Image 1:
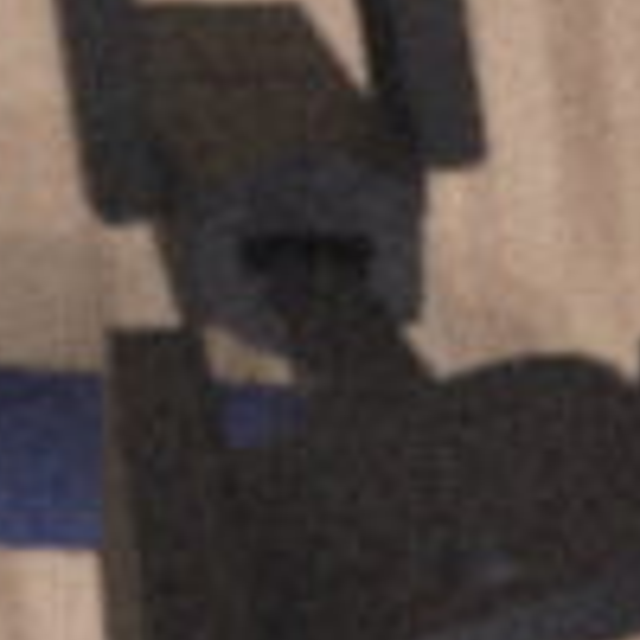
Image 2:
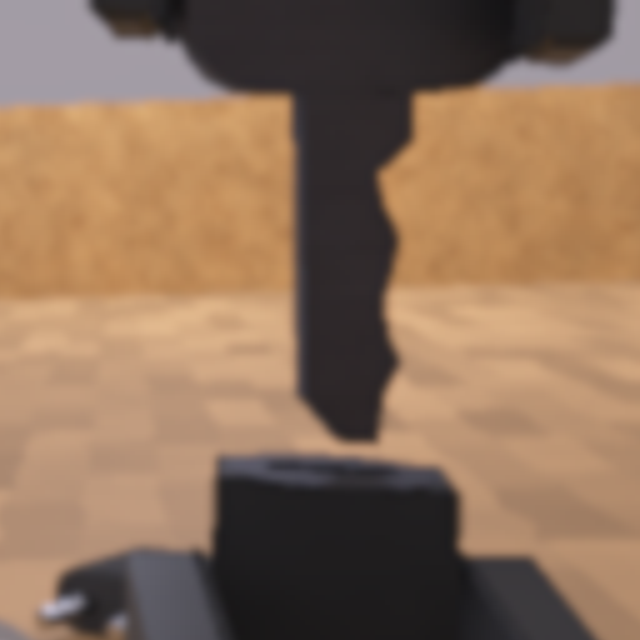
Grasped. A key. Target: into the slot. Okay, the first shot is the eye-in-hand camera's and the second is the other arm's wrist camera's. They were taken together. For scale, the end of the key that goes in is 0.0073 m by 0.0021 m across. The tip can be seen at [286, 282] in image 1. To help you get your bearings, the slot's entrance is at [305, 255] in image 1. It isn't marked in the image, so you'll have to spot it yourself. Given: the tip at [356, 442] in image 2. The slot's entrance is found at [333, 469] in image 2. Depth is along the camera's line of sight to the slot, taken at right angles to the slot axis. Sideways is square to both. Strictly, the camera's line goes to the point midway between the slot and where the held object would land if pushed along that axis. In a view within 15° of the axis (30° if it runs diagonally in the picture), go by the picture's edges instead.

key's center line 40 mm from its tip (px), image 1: [497, 602]
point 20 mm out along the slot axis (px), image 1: [374, 389]
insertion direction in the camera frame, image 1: [-0.04, -0.20, 0.98]
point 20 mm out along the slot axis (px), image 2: [346, 146]
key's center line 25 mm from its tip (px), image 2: [351, 39]
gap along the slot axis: 2 mm
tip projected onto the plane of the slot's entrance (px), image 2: [355, 468]
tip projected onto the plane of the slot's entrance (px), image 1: [281, 272]
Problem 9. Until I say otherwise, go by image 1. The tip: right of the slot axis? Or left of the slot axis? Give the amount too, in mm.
left, 2 mm
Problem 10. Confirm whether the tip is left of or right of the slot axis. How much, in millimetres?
left, 2 mm
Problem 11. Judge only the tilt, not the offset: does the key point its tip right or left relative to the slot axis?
left
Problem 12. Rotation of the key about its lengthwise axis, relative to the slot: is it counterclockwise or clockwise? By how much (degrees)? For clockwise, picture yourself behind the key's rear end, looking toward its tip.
counterclockwise, 17°
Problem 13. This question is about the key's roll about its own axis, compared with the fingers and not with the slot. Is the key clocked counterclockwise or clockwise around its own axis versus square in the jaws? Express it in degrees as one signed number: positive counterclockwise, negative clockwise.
19
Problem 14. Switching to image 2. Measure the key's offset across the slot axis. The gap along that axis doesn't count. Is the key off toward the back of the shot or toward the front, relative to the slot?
Toward the back
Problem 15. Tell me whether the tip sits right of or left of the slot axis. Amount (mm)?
right, 1 mm
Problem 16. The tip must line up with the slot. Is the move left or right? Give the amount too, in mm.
left, 1 mm
